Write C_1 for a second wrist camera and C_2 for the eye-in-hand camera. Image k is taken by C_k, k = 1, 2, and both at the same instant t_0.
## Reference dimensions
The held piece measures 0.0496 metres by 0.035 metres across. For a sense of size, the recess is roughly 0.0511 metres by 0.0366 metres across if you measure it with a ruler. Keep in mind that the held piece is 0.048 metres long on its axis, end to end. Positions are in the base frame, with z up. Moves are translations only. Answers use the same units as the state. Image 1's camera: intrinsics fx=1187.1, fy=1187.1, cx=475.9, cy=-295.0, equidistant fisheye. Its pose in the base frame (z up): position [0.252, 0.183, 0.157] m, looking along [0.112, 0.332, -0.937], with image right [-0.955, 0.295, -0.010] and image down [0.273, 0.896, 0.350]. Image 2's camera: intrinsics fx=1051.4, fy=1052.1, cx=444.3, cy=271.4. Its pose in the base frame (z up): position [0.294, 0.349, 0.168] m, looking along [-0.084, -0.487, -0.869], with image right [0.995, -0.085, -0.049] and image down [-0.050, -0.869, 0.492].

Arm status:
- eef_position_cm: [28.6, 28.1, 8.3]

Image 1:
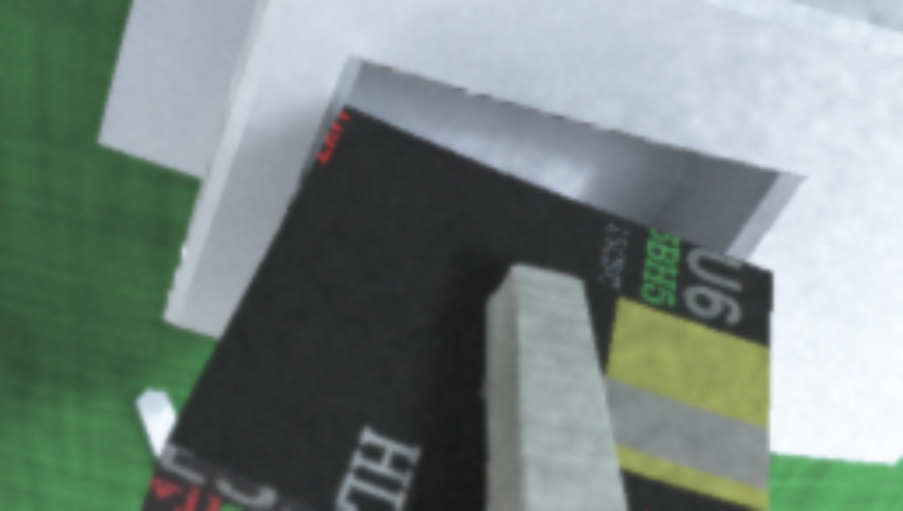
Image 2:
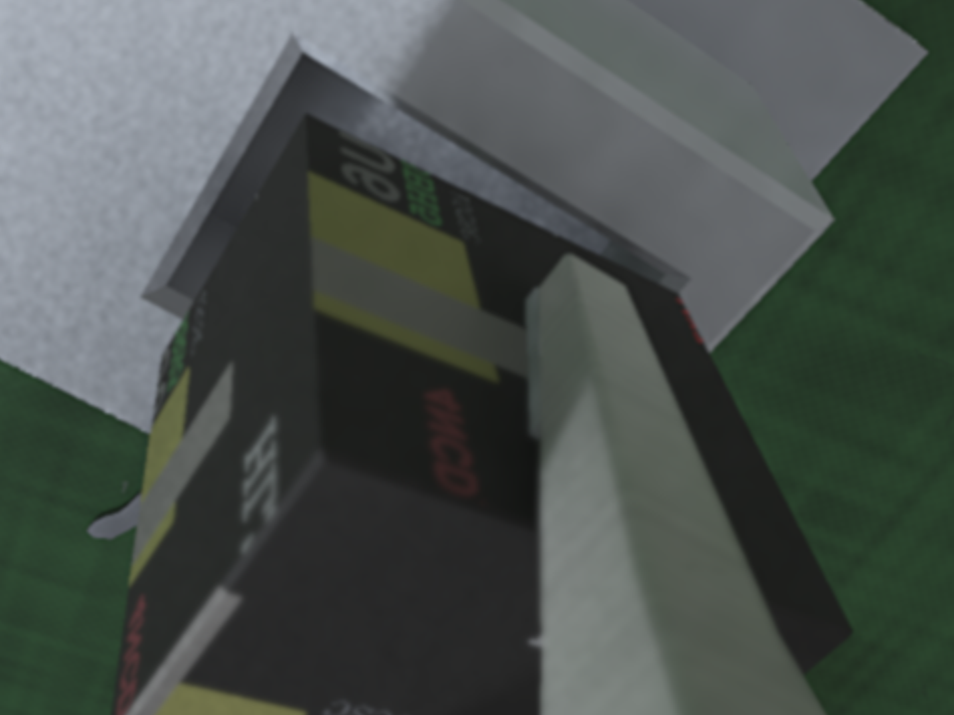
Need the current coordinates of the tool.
[28.6, 28.1, 8.3]

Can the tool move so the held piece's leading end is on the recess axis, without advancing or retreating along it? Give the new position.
[28.4, 28.1, 8.3]
